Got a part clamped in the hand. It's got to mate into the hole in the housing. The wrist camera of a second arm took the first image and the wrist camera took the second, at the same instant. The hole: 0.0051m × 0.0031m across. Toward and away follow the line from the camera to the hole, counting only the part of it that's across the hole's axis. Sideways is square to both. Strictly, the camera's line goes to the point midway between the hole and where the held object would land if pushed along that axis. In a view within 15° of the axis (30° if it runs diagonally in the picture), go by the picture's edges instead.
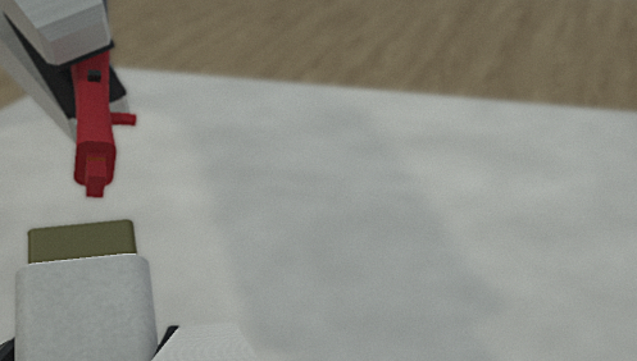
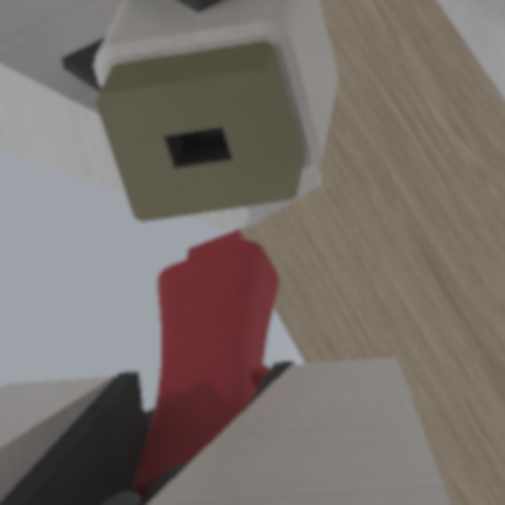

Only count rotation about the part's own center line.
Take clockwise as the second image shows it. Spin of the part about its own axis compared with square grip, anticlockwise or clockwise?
anticlockwise
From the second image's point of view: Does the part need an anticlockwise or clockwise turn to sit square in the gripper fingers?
clockwise
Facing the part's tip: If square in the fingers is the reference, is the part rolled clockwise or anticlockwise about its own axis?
clockwise
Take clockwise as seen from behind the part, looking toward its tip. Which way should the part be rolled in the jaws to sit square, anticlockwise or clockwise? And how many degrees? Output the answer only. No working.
16.2° clockwise
